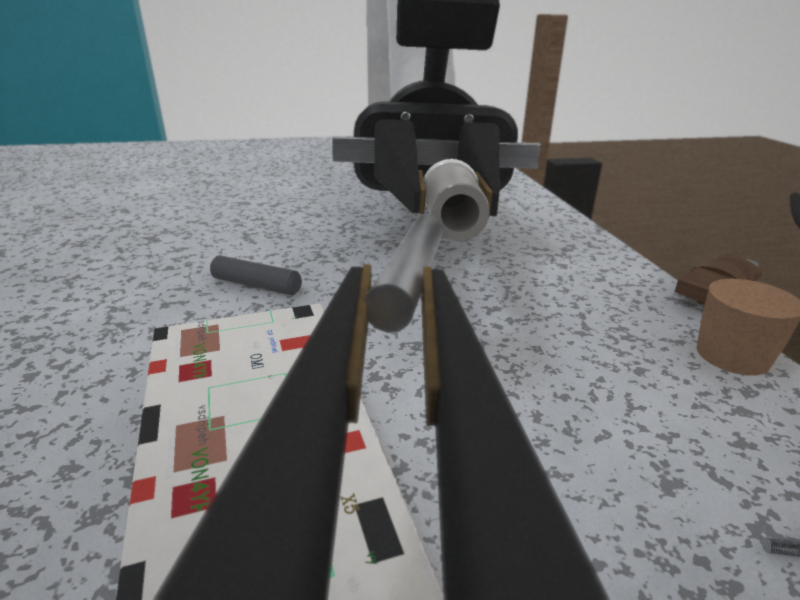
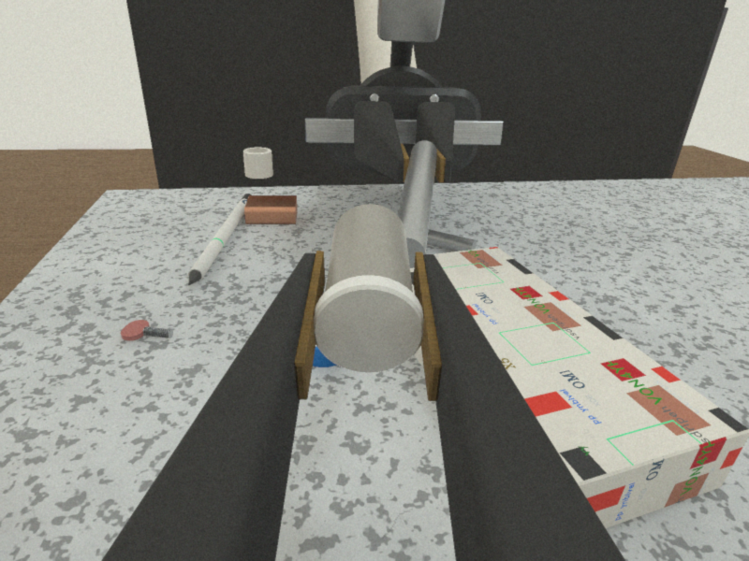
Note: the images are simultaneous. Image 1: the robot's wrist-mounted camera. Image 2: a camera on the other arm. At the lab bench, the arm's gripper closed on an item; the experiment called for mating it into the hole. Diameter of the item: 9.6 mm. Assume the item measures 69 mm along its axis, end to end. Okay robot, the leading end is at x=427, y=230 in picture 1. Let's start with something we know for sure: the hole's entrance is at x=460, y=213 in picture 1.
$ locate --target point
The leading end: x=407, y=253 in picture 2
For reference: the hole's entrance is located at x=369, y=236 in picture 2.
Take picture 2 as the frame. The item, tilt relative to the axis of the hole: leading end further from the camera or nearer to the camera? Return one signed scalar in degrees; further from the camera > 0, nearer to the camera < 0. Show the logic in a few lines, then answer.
Leading end at x=407, y=253
50 mm back along its center line: x=420, y=174
If it were straight, that would be at x=398, y=181
The difference has a component of 6.6 px nearer to the camera
At about 2.74 px/mm, that's 6.6 / 2.74 = 2.4 mm
Its back end leans asin(2.4 / 50) = 3° that way, so its leading end points further from the camera
Answer: 3
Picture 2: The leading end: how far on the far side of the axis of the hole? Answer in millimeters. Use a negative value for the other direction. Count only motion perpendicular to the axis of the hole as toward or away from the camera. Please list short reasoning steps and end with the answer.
Picture 2: leading end at x=407, y=253, hole at x=369, y=236
Picture 1: leading end at x=427, y=230, hole at x=460, y=213
Let g be the gap along the axis, d the offset away from picture 2's camera, and s the offset to the right in picture 2
s ≈ 9.4 mm
In picture 2 it looks -4.4 mm out along the axis: 0.47 g - 0.88 d + 0.07 s = -4.4
In picture 1 it looks 0.8 mm out along the axis: 0.27 g + 0.83 d - 0.49 s = 0.8
Solving: g = 0.9 mm, d = 6.2 mm
Answer: 6.2
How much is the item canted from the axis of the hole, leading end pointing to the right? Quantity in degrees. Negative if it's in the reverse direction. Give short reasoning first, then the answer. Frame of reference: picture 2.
Leading end at x=407, y=253
50 mm back along its center line: x=420, y=174
If it were straight, that would be at x=398, y=181
The difference has a component of 22.2 px to the right
At about 2.89 px/mm, that's 22.2 / 2.89 = 7.7 mm
Its back end leans asin(7.7 / 50) = 9° that way, so its leading end points to the left
Answer: -9
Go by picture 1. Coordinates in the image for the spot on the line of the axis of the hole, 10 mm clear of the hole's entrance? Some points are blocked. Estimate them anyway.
x=463, y=221
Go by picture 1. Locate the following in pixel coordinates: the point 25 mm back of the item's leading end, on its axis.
x=417, y=249
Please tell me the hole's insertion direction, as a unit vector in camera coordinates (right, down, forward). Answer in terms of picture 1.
[0.01, -0.40, 0.92]
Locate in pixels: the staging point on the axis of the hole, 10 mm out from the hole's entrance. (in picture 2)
x=369, y=219
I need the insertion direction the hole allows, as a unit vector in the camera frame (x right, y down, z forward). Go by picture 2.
[0.00, 0.55, -0.84]
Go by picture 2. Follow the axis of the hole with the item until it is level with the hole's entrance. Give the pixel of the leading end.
x=407, y=255
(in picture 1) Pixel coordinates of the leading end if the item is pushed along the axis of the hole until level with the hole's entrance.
x=427, y=229
